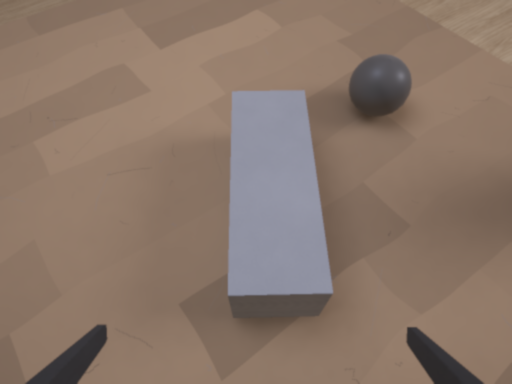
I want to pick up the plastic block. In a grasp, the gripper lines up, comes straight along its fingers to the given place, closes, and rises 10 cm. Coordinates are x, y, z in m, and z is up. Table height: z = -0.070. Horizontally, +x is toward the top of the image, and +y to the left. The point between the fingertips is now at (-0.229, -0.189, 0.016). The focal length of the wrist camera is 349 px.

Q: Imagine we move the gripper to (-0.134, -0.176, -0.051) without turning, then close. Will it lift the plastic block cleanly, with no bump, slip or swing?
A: Yes

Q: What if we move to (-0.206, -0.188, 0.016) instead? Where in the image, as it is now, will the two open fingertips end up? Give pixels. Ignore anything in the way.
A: (118, 269) and (390, 271)

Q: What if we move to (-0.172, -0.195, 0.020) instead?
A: (148, 191) and (394, 192)
